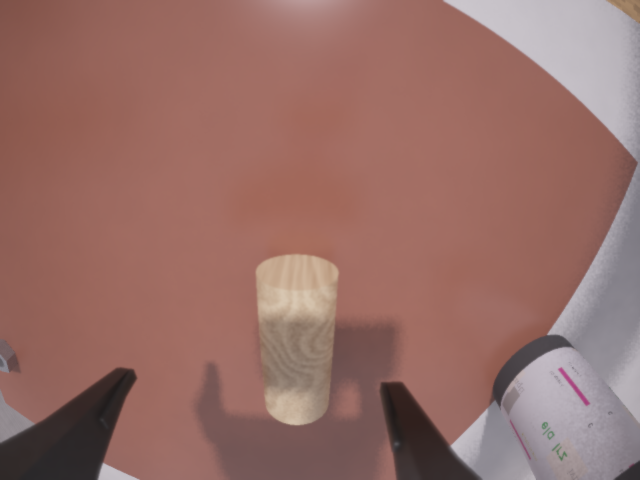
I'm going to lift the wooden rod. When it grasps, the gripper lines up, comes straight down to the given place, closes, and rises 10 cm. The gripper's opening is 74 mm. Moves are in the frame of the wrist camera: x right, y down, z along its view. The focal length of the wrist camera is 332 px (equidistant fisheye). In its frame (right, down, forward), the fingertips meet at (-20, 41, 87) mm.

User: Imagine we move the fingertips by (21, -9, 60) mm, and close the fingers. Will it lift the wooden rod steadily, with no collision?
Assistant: Yes.

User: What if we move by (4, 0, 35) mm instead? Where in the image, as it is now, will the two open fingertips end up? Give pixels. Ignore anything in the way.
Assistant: (188, 343) and (375, 347)

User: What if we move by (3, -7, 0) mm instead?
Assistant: (140, 353) and (390, 363)

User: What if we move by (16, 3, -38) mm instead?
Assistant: (118, 456) and (486, 464)

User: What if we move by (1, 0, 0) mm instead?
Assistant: (138, 373) and (383, 386)
